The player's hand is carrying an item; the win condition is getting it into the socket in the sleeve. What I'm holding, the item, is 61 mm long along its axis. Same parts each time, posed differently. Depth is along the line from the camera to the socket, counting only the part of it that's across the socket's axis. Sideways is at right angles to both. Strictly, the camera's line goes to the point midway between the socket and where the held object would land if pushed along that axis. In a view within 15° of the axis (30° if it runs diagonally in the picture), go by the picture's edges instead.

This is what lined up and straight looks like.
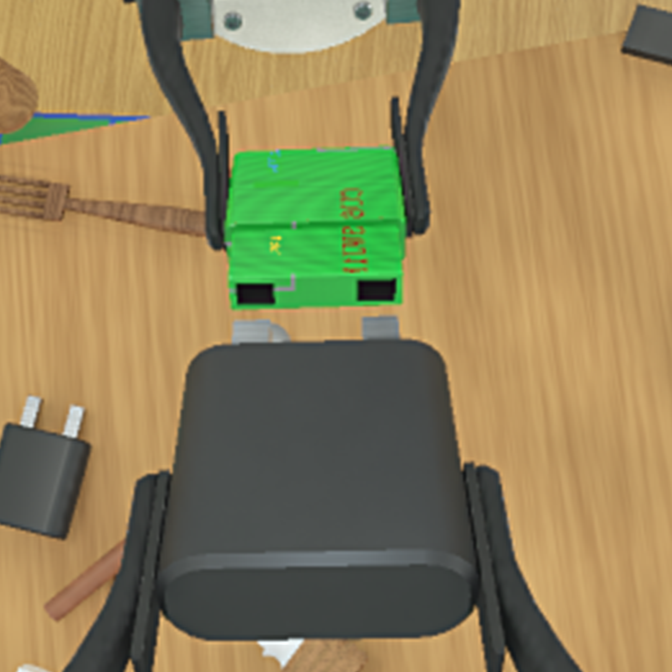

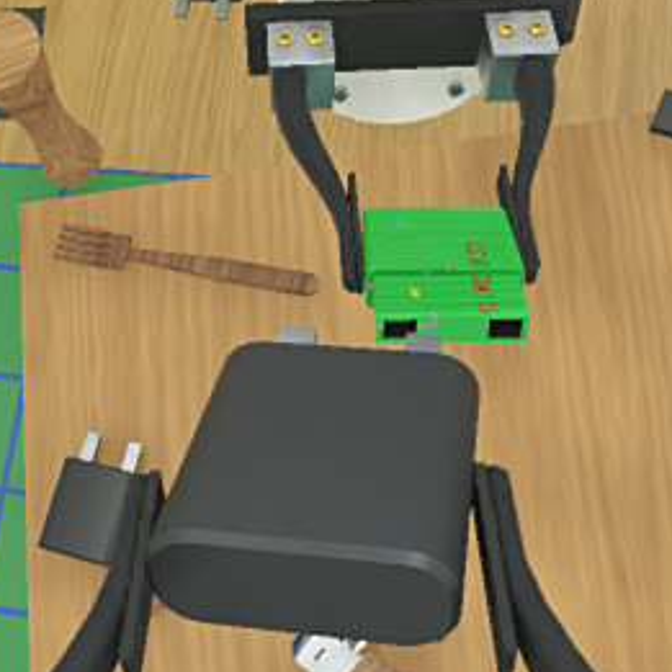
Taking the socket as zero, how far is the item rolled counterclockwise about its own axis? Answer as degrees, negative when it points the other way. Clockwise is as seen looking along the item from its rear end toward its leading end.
2

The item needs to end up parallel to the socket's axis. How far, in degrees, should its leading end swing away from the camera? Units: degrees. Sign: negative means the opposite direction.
-2

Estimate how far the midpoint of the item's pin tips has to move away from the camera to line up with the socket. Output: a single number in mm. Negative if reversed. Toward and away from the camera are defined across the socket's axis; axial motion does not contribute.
20.9

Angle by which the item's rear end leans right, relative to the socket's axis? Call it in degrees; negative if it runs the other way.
-10

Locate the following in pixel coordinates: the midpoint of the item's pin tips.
(362, 338)

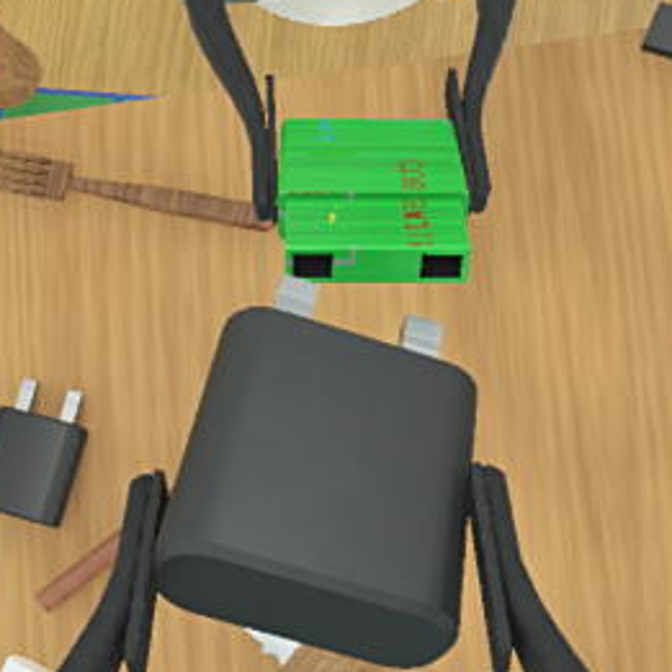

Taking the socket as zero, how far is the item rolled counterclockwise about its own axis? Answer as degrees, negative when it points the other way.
-15

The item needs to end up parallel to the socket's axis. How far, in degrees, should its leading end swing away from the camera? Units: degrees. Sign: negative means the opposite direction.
6

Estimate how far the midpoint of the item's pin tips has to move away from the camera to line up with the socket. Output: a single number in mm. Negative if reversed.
-4.0

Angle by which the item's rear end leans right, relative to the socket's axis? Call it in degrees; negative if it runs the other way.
-10

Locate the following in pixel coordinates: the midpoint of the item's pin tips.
(360, 305)

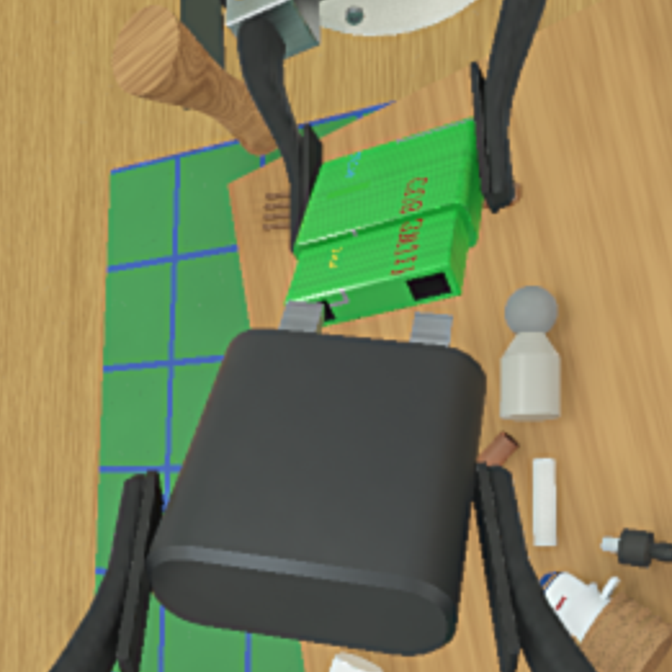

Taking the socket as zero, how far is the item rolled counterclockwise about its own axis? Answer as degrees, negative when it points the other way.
-22

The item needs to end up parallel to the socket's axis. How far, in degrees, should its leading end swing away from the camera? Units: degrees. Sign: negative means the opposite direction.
0

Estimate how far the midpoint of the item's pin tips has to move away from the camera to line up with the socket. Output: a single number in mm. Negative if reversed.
2.1

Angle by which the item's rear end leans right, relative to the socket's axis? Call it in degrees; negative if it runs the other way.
0

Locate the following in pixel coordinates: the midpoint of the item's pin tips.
(369, 314)

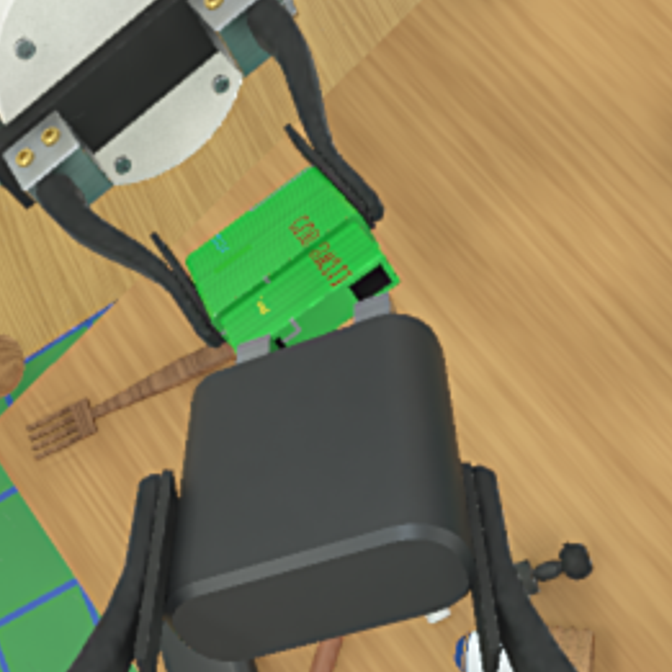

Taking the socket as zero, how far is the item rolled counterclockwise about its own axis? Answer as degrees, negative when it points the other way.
-7

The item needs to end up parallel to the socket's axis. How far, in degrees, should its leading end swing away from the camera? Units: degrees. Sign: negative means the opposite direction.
0

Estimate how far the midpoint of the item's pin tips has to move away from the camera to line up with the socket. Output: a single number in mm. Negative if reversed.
2.3

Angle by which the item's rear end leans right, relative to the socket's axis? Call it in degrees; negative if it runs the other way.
-19

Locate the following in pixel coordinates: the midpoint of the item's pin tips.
(315, 325)

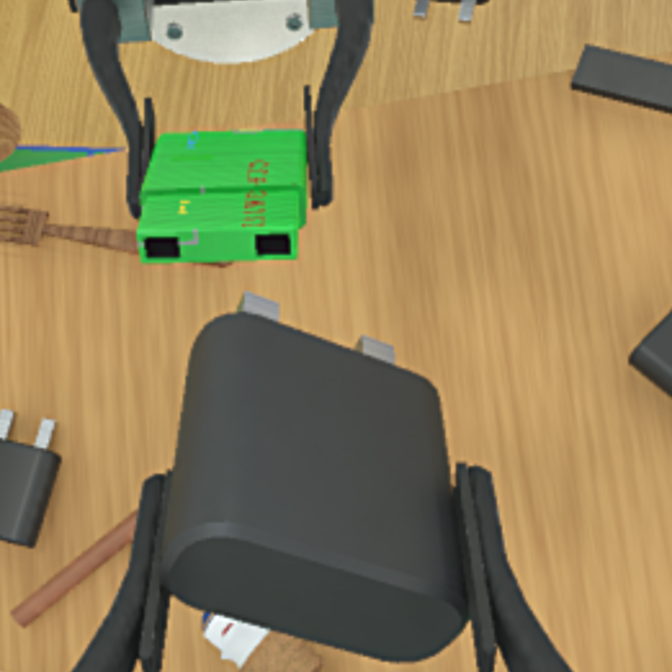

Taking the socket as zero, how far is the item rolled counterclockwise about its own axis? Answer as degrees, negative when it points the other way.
-27

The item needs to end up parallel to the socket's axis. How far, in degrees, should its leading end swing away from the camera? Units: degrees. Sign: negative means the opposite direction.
4

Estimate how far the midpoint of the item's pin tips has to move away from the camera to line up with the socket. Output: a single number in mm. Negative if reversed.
2.8

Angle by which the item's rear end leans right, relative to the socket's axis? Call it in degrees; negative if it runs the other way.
1

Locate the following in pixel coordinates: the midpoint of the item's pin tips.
(316, 325)

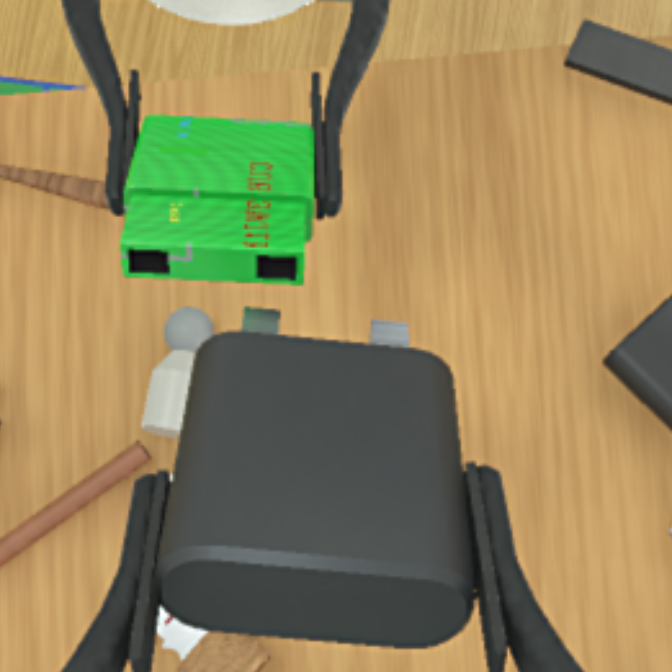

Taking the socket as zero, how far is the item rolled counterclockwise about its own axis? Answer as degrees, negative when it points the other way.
-2

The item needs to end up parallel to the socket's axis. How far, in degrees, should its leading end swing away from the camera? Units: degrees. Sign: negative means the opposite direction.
1

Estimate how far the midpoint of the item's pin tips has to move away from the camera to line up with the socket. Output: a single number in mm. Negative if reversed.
-6.7

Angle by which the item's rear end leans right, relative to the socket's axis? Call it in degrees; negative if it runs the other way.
-2

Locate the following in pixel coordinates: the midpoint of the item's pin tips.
(325, 322)

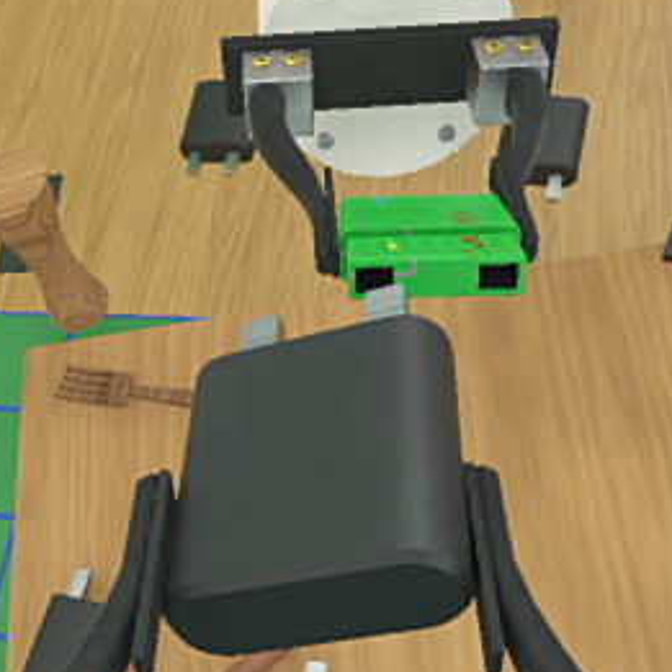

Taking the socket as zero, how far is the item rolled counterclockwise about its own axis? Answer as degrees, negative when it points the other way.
16

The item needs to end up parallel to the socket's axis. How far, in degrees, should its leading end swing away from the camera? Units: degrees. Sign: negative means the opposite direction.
22

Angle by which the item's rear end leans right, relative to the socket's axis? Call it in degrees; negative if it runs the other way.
-4

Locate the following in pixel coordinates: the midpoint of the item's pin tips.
(325, 309)
